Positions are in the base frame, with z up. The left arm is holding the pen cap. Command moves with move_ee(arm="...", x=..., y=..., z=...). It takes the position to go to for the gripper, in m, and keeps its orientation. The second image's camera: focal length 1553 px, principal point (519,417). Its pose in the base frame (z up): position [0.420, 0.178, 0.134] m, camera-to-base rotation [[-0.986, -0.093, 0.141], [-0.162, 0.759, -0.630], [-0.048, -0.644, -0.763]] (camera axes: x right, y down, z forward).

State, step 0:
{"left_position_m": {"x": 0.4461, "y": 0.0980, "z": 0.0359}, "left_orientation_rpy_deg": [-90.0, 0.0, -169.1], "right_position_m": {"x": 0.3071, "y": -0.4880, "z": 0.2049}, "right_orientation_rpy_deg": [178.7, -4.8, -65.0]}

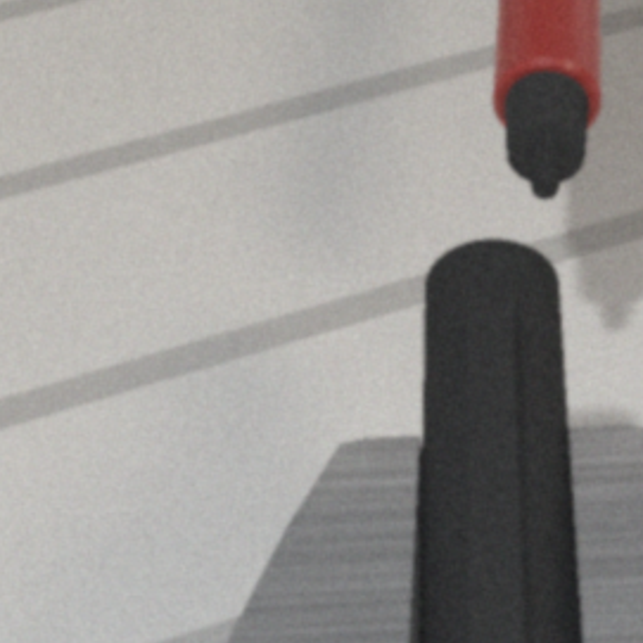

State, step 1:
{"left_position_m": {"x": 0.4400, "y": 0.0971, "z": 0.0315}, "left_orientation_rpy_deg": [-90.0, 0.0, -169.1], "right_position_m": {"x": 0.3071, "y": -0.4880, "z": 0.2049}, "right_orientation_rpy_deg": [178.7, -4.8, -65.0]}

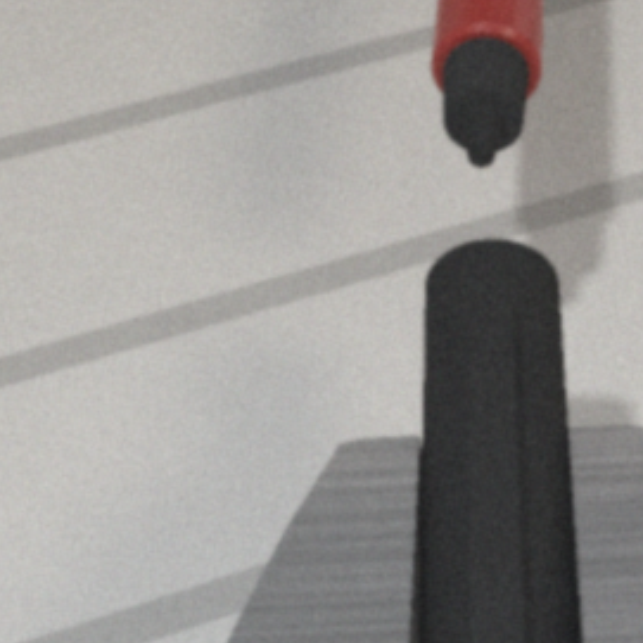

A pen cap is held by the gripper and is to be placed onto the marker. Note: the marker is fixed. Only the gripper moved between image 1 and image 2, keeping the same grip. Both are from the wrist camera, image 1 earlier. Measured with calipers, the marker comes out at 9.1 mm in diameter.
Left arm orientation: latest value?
[-90.0, 0.0, -169.1]
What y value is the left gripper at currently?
0.0971
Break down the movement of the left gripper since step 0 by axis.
{"x": -0.0061, "y": -0.0009, "z": -0.0044}
